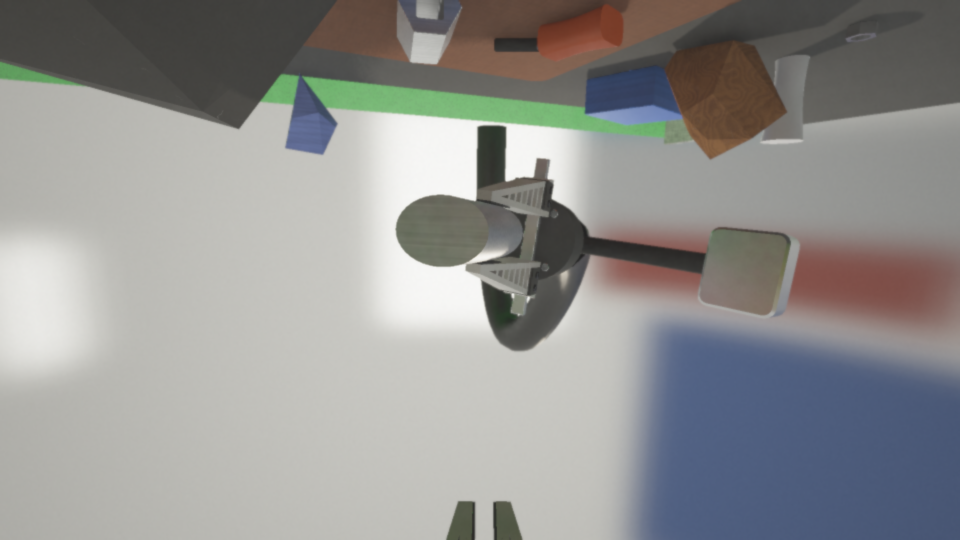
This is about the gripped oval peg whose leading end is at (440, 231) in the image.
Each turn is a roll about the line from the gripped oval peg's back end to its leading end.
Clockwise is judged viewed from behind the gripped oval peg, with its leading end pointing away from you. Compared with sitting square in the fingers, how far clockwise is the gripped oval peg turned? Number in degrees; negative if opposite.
6
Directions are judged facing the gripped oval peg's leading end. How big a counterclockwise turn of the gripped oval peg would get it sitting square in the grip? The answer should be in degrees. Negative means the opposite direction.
-6
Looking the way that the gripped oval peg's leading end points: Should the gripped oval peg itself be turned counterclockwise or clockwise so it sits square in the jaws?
Counterclockwise
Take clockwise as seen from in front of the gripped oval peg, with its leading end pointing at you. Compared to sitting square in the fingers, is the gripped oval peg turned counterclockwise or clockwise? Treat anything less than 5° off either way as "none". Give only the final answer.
Counterclockwise
